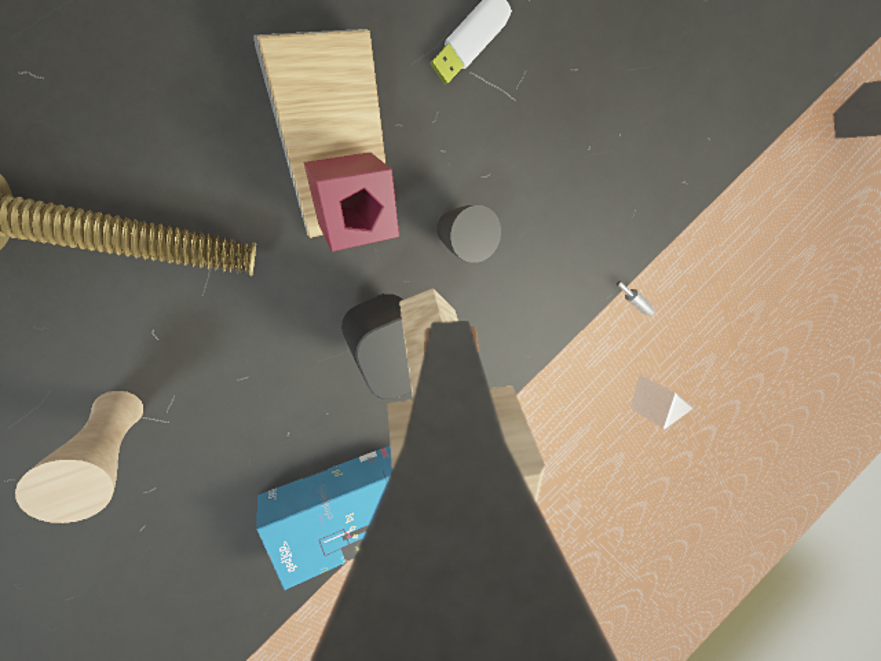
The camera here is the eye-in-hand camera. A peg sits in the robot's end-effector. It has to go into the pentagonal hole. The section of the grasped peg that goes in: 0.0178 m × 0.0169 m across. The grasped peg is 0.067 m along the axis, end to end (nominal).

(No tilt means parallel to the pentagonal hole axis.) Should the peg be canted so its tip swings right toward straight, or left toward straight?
Left
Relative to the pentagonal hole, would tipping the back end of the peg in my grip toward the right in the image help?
Yes
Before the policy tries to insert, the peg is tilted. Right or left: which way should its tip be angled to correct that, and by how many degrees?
Left, 15 degrees
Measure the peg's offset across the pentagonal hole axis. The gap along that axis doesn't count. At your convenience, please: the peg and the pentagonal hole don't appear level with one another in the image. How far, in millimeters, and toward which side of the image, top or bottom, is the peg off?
Toward the bottom, 9.9 mm
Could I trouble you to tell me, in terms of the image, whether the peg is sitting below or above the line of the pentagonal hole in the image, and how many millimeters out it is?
Below, 9.9 mm
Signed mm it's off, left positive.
-1.6 mm
